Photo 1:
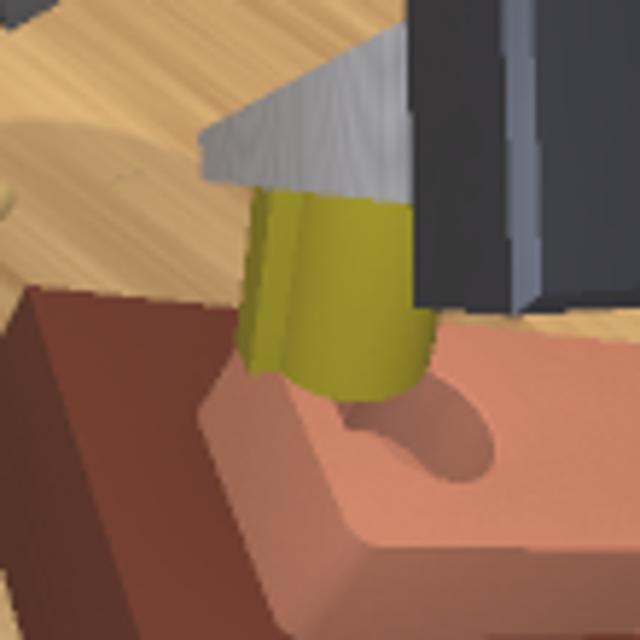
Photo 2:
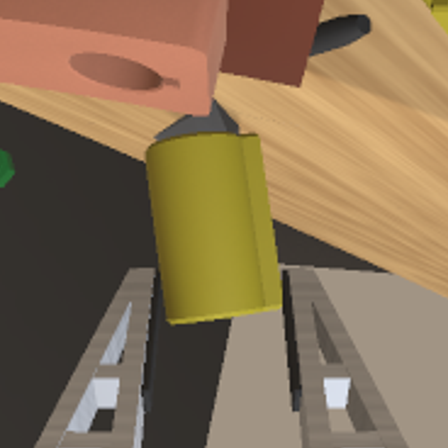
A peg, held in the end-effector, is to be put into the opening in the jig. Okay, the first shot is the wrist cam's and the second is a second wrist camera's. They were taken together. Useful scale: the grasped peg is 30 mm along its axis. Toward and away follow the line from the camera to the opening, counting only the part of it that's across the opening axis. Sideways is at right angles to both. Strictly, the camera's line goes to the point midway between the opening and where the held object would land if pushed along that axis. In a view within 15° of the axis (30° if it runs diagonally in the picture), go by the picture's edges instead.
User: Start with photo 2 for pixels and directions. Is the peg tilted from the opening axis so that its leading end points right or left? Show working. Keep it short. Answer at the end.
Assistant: Leading end at (193, 142)
20 mm back along its center line: (209, 259)
If it were straight, that would be at (168, 257)
The difference has a component of 41.1 px right
At about 6.03 px/mm, that's 41.1 / 6.03 = 6.8 mm
Its tail end leans asin(6.8 / 20) = 20° that way, so its leading end points left
Answer: Left

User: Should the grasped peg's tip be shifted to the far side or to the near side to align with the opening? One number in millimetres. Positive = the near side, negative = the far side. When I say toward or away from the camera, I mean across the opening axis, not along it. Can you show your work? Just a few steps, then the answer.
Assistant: Photo 2: leading end at (193, 142), opening at (114, 73)
Photo 1: leading end at (347, 347), opening at (428, 419)
Let g be the gap along the axis, d the offset away from photo 2's camera, and s the offset to the right in photo 2
s ≈ 15.9 mm
In photo 2 it looks 8.0 mm out along the axis: 0.94 g + 0.33 d - 0.02 s = 8.0
In photo 1 it looks -10.7 mm across the axis (right is positive): -0.61 d - 0.79 s = -10.7
Solving: g = 9.9 mm, d = -3.1 mm
Answer: -3.1

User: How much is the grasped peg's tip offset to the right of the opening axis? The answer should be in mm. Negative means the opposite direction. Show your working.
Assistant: Leading end at (193, 142), opening at (114, 73)
Gap along the axis ≈ 9.9 mm
Pushed straight in, it lands at (205, 88)
Its miss has a component of 91.4 px right
Scale that way ≈ 5.76 px/mm
Offset = 91.4 / 5.76 = 15.9 mm
Answer: 15.9
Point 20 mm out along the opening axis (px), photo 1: (522, 288)
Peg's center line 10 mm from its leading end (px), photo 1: (359, 272)
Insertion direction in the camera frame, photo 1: [-0.44, 0.72, 0.54]
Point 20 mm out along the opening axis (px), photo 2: (87, 182)
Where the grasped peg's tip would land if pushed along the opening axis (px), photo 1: (303, 413)

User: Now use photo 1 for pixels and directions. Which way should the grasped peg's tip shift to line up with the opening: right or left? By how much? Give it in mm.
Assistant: 11.1 mm right

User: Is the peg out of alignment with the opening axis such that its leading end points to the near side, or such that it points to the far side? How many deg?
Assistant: 11° to the far side

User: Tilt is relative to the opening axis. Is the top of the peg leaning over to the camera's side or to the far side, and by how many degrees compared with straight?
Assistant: To the camera's side, 11 degrees.
